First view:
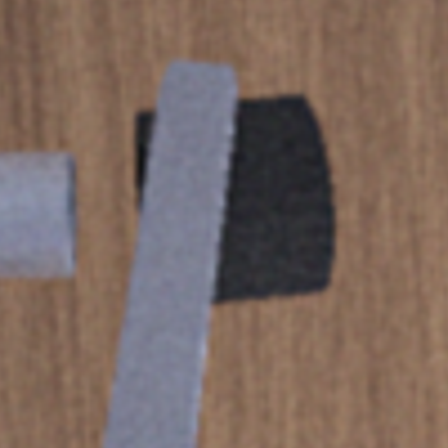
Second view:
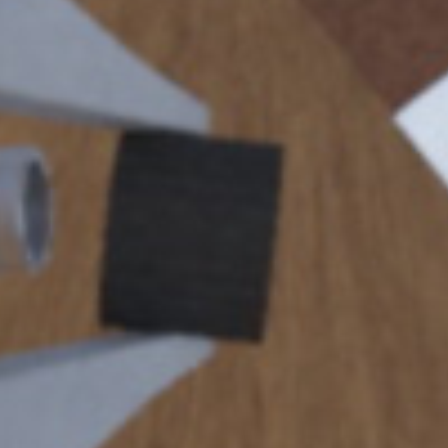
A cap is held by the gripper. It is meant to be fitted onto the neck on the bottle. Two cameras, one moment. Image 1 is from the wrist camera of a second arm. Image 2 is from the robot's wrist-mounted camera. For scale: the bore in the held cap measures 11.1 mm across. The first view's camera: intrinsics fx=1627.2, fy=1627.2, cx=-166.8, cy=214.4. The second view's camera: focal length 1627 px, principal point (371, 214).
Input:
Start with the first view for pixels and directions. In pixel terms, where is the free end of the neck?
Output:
(73, 214)
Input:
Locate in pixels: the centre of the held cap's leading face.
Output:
(148, 210)
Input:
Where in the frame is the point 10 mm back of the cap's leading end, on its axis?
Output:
(274, 196)
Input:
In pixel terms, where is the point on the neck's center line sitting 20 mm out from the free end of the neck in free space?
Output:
(331, 214)
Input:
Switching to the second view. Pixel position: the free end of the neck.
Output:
(36, 210)
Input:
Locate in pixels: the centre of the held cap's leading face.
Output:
(112, 227)
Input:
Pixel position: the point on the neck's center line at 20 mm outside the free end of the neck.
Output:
(287, 205)
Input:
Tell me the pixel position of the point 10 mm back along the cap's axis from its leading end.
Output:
(237, 240)
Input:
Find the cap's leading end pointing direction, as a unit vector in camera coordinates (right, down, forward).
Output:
[-0.99, -0.11, -0.08]
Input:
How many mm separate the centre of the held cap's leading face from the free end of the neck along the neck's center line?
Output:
6 mm
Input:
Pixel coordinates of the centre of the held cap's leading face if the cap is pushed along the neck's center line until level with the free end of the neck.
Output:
(38, 228)
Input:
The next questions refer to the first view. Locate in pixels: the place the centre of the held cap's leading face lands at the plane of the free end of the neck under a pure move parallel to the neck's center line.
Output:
(74, 210)
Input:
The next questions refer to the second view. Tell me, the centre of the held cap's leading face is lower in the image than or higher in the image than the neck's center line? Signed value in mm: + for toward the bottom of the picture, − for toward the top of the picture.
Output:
1
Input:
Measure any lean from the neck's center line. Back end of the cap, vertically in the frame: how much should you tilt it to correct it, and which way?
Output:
7°, up
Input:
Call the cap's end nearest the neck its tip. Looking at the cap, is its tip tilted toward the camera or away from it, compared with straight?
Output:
toward
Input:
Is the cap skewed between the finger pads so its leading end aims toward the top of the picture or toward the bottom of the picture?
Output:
up
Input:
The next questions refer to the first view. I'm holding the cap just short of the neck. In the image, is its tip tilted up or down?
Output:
Down
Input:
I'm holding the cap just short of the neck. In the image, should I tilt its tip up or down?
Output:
Up
